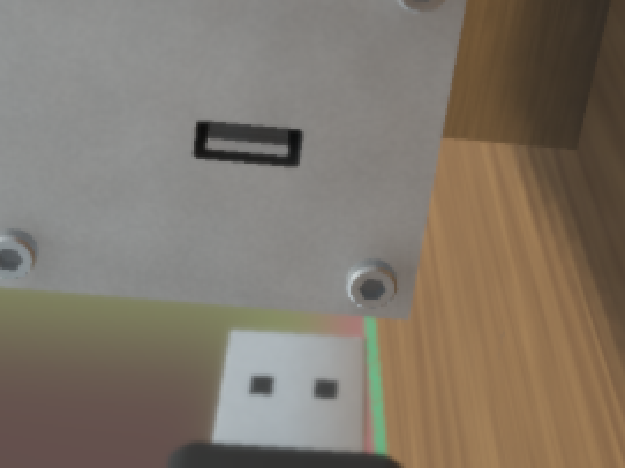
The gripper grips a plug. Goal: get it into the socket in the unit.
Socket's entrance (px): (248, 144)
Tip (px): (298, 349)
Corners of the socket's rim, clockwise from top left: (196, 120), (304, 129), (299, 167), (192, 158)
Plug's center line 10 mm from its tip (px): (289, 452)
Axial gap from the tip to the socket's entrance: 3.17 cm
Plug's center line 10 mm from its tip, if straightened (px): (301, 439)
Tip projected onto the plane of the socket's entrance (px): (291, 158)
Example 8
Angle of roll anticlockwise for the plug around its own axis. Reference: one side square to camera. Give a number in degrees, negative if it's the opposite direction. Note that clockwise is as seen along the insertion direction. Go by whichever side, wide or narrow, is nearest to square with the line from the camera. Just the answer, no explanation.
+3
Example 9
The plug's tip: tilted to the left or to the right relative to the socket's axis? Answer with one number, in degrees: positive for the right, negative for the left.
+5
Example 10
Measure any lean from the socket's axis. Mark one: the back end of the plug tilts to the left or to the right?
left
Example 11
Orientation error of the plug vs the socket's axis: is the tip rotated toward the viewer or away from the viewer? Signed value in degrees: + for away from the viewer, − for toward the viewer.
-8
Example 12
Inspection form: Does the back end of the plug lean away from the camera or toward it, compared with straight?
The back end leans 8° away from the camera.
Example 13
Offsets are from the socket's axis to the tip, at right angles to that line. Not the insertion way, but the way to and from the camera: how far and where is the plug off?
1.9 mm too far from the camera
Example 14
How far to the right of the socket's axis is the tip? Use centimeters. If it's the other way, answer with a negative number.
+0.51
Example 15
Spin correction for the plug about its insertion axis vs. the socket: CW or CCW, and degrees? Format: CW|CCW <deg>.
CW 6
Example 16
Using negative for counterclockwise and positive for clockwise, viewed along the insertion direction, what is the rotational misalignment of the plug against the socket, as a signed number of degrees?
-6°
